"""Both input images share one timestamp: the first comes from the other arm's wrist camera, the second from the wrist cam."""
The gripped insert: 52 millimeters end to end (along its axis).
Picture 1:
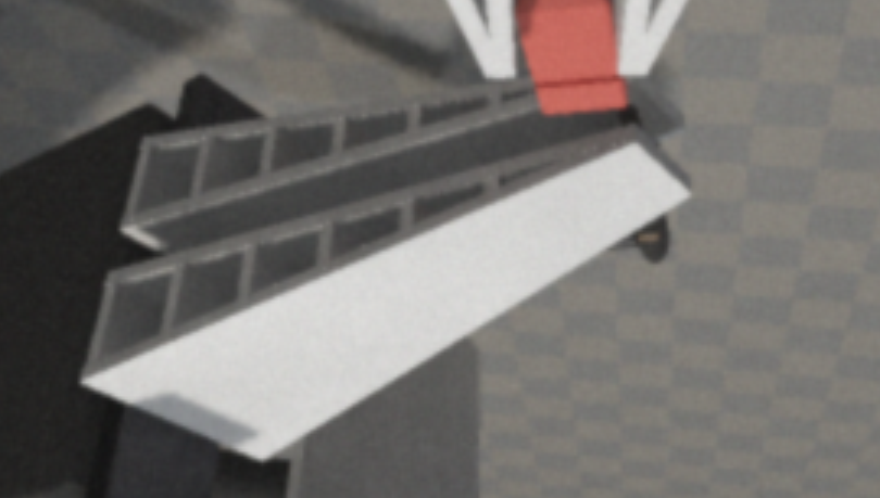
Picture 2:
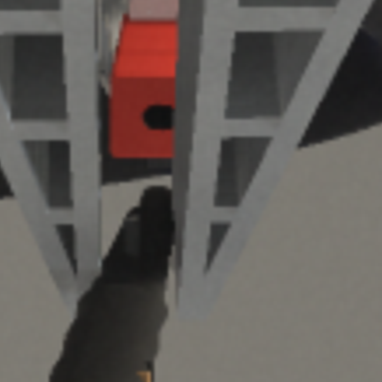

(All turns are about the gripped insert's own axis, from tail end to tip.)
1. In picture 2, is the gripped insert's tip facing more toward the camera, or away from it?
Away
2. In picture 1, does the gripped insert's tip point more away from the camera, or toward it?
Toward
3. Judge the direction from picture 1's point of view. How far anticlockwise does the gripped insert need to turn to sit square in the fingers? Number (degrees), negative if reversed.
2
